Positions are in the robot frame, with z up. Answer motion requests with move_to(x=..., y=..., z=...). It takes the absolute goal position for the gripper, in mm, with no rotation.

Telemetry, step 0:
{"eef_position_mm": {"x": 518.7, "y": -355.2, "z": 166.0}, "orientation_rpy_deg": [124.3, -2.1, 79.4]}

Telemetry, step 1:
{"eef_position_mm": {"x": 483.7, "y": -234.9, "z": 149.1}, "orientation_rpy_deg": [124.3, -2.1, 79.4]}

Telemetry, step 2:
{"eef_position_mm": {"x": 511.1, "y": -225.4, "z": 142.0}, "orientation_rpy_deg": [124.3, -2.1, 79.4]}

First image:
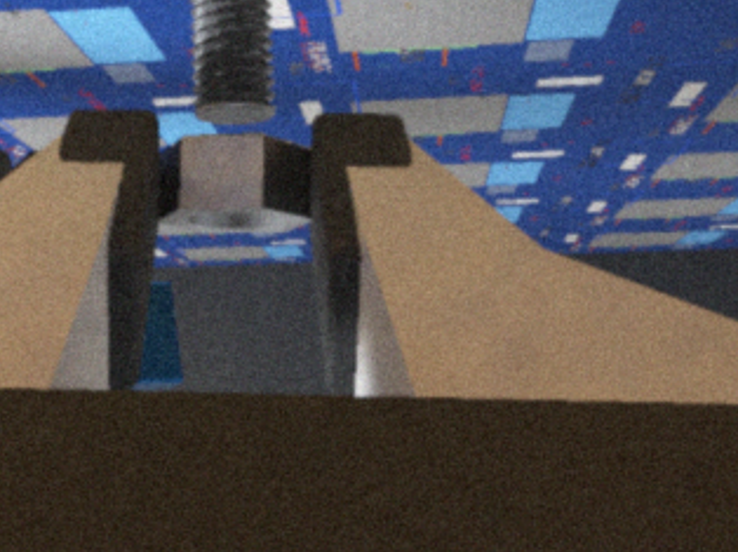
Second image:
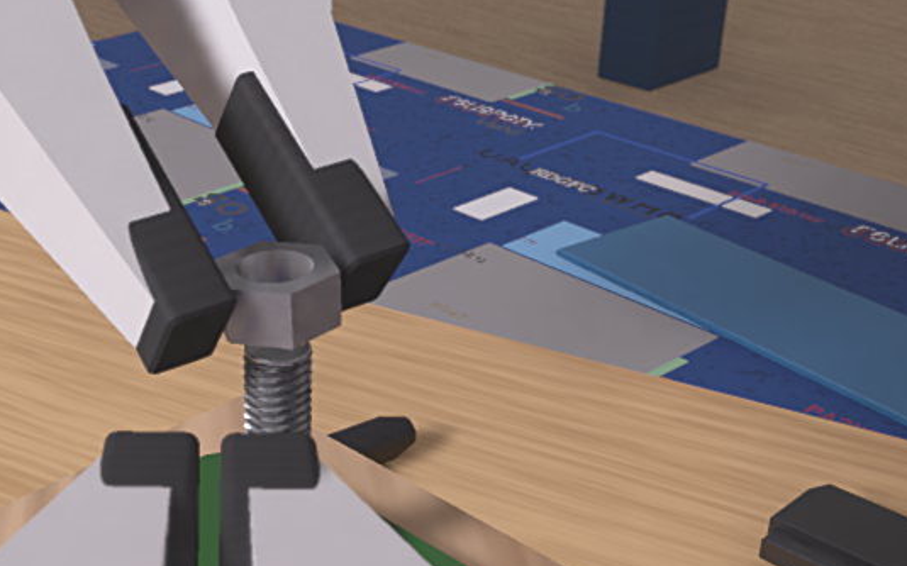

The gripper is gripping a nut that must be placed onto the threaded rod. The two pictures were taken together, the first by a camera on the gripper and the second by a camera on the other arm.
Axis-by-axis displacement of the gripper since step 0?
{"x": -7.6, "y": 129.8, "z": -24.0}
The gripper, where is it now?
{"x": 511.1, "y": -225.4, "z": 142.0}
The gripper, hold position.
move_to(x=511.1, y=-225.4, z=142.0)
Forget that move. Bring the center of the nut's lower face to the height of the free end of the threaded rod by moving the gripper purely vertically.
move_to(x=511.1, y=-225.4, z=138.9)
